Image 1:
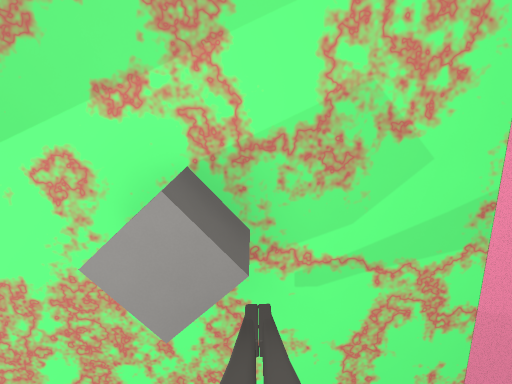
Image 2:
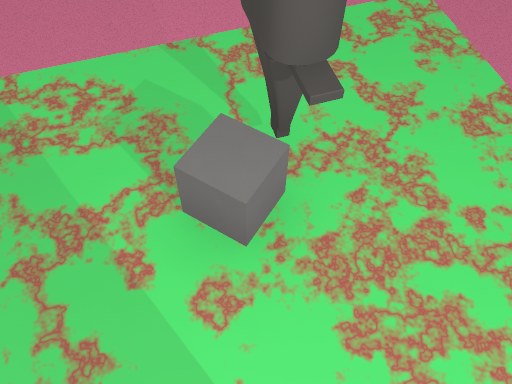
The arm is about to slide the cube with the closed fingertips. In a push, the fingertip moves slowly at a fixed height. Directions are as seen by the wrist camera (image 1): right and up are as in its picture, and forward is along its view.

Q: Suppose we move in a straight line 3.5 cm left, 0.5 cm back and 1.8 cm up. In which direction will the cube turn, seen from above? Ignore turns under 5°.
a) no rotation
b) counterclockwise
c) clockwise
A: c

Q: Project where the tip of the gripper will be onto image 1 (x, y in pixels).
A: [186, 279]

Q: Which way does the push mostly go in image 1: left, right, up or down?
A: left

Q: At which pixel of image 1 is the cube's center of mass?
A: [177, 246]

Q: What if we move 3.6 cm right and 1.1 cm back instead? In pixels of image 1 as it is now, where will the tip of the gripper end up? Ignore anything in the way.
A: [334, 320]
